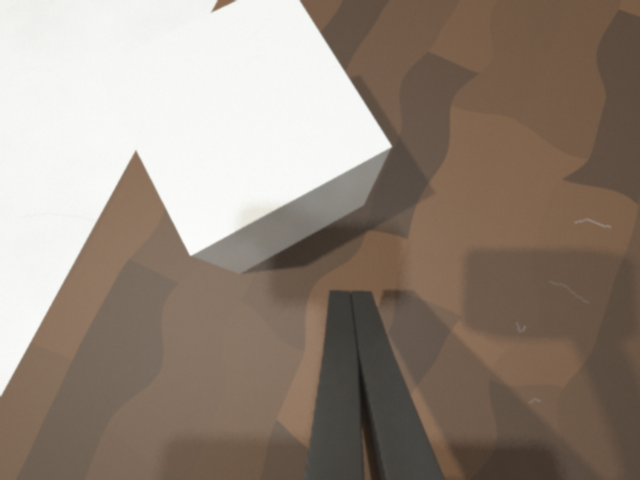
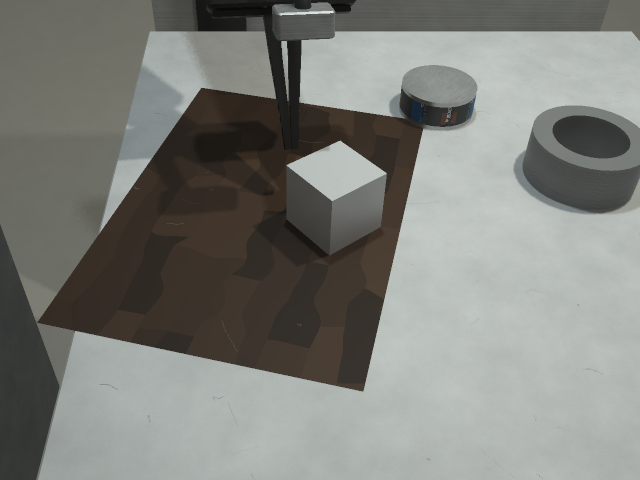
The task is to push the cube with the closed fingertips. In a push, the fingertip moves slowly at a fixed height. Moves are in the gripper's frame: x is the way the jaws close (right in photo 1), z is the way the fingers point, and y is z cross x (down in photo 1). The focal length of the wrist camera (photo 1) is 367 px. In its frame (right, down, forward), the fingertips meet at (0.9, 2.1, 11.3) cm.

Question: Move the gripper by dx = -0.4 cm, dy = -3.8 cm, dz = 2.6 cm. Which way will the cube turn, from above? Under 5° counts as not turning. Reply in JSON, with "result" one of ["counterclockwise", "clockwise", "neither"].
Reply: {"result": "counterclockwise"}
